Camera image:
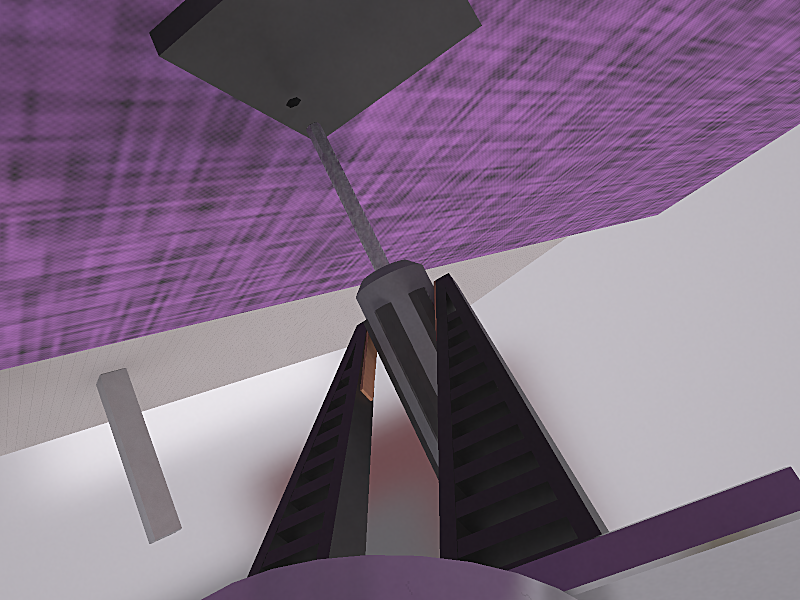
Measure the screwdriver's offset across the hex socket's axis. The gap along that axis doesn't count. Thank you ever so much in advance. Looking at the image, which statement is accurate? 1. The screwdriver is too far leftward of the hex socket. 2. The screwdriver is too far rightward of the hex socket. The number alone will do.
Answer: 2
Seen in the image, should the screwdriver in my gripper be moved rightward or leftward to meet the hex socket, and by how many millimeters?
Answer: Leftward, 2.2 mm
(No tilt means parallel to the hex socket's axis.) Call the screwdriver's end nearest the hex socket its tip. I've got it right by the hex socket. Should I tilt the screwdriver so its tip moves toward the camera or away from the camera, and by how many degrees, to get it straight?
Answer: Tip away from the camera, 2°
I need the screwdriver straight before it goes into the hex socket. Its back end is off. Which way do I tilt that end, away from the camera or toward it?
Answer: Toward the camera.
